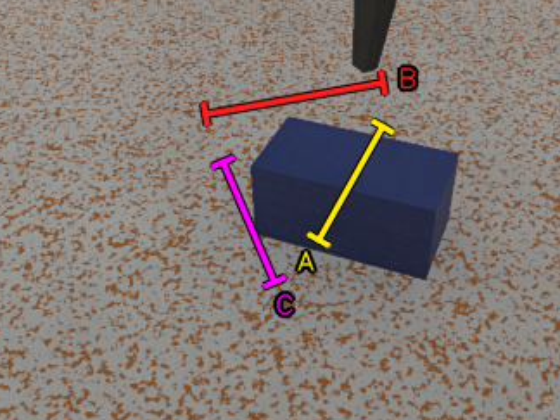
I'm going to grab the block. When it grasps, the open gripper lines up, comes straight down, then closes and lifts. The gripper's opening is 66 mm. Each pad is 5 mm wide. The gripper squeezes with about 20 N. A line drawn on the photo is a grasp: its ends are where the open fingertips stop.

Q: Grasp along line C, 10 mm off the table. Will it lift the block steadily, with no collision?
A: No
